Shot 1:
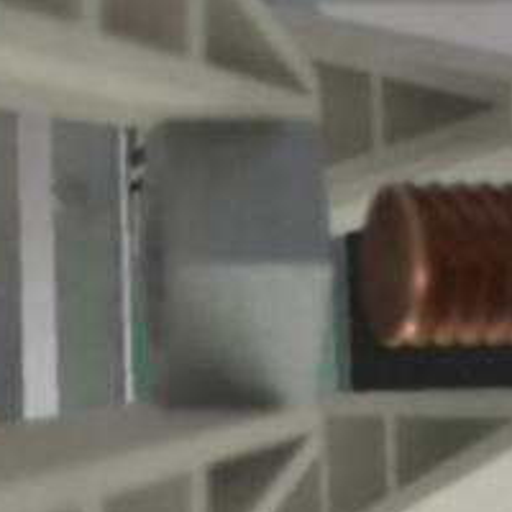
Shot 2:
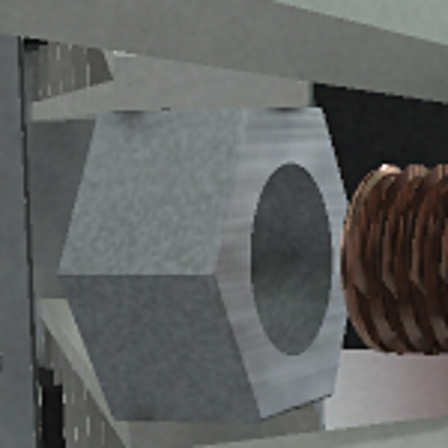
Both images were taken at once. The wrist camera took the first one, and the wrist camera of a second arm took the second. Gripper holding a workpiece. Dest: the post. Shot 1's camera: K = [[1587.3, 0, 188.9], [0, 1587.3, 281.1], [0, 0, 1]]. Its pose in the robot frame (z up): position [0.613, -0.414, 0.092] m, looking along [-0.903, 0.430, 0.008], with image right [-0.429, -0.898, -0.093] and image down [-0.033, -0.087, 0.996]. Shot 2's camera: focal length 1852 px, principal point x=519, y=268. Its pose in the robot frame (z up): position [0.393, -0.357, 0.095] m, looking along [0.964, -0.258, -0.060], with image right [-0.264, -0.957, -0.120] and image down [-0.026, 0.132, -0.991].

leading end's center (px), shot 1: x=299, y=264
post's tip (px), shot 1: x=385, y=264
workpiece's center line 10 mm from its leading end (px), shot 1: x=157, y=264
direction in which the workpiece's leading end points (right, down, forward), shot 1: [0.99, 0.00, 0.14]
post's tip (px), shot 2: x=381, y=260
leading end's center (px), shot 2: x=293, y=259
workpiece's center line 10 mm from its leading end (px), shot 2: x=153, y=260
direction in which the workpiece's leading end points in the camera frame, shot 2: [0.95, 0.00, -0.31]
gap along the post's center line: 6 mm
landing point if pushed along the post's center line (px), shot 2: x=382, y=260
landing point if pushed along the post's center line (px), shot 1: x=385, y=264
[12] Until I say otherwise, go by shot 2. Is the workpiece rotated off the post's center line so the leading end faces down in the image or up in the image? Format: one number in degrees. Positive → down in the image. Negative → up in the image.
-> -1
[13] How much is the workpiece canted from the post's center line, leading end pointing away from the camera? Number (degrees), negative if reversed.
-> +5
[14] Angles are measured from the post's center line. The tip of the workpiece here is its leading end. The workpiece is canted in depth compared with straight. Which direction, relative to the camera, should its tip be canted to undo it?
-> Toward the camera
